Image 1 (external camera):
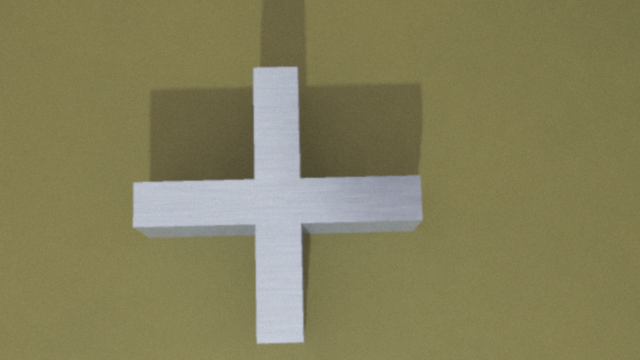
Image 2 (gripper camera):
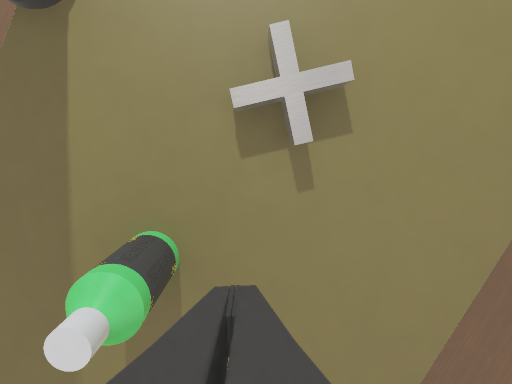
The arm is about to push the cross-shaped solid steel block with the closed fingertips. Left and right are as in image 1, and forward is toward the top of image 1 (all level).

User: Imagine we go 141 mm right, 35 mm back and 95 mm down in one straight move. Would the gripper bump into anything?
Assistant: No
